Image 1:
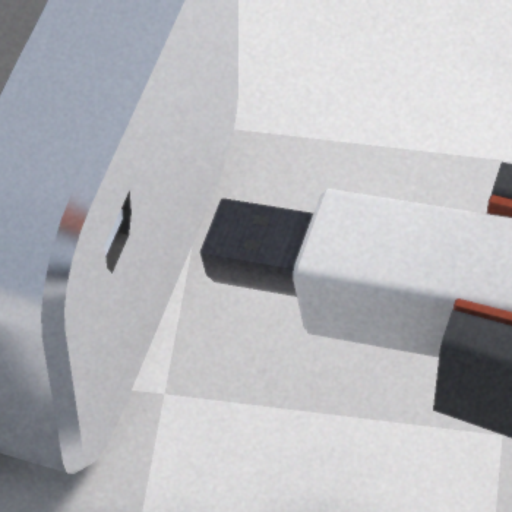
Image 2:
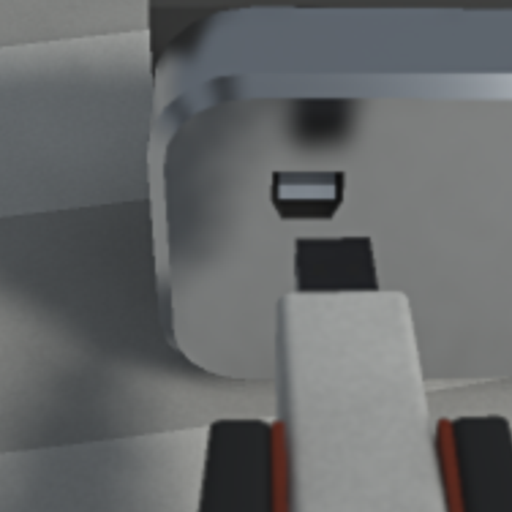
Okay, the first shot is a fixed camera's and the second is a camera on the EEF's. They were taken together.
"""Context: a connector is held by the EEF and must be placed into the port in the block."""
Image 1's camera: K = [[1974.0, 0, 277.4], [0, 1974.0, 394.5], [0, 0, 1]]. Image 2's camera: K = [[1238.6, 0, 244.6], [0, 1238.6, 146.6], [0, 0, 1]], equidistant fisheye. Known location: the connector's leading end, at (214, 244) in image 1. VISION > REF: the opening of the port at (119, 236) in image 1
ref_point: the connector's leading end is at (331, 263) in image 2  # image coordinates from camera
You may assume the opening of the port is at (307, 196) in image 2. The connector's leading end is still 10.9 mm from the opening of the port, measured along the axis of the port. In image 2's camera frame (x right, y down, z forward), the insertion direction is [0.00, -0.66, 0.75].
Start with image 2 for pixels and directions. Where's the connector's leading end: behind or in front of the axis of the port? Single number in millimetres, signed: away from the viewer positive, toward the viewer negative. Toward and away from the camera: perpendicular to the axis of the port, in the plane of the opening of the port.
-0.3
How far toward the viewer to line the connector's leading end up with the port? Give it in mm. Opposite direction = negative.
-0.3
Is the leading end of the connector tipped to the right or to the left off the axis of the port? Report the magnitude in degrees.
left, 2 deg
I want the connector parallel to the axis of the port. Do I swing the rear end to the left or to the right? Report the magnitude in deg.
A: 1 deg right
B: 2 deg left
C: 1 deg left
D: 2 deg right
B
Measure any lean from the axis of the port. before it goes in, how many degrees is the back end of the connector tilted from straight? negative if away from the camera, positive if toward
+9°
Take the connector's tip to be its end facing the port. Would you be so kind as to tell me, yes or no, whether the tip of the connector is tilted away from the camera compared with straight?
Yes
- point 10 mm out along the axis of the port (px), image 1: (200, 259)
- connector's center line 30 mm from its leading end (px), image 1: (467, 287)
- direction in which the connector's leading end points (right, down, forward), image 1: [-0.95, -0.18, 0.27]
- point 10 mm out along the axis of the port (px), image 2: (310, 260)
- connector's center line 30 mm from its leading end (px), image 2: (354, 468)
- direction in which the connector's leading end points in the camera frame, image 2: [-0.02, -0.54, 0.84]
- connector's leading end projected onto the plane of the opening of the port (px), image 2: (326, 193)
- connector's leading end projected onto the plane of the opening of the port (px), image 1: (125, 219)
